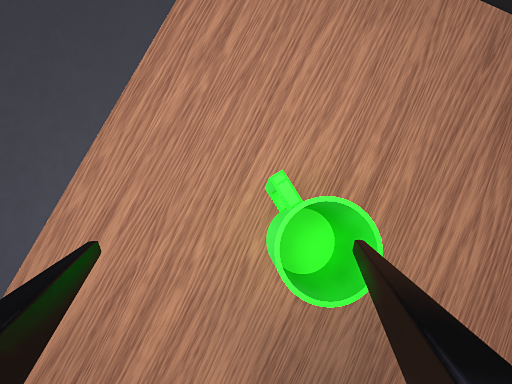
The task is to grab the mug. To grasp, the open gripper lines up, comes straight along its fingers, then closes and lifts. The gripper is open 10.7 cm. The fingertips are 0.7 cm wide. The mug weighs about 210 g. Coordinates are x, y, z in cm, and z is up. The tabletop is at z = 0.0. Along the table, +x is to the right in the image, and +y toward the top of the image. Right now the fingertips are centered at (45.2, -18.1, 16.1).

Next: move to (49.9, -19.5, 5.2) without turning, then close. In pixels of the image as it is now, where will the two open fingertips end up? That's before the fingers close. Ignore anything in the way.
(231, 252) and (360, 251)

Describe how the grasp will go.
It's held firmly, and lifts cleanly.
